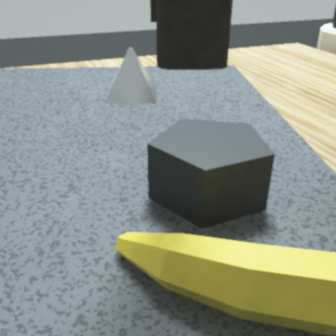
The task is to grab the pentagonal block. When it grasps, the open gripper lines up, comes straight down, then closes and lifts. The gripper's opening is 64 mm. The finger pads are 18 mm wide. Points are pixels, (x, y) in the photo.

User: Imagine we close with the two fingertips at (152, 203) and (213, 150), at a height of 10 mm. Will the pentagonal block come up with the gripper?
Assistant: Yes.
